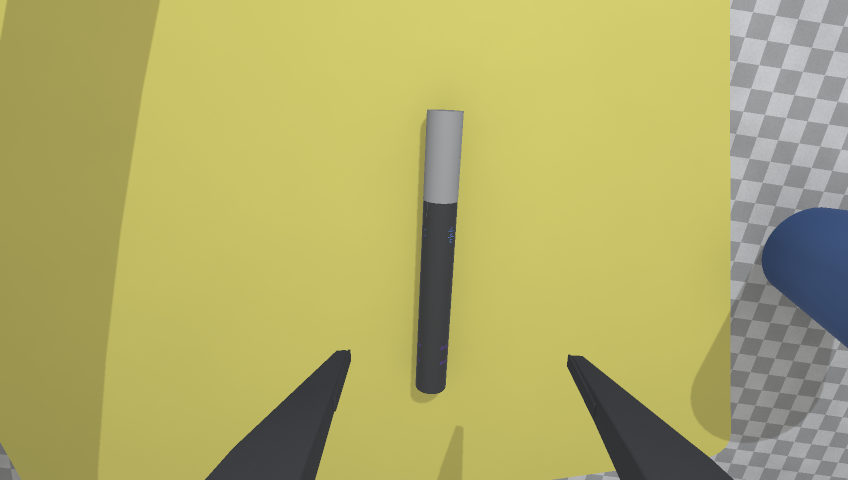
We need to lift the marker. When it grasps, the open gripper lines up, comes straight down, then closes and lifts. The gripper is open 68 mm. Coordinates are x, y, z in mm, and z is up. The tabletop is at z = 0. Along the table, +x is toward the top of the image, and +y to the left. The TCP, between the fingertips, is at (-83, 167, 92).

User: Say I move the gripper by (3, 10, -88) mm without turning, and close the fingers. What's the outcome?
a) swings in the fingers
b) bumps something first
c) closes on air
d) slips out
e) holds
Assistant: e
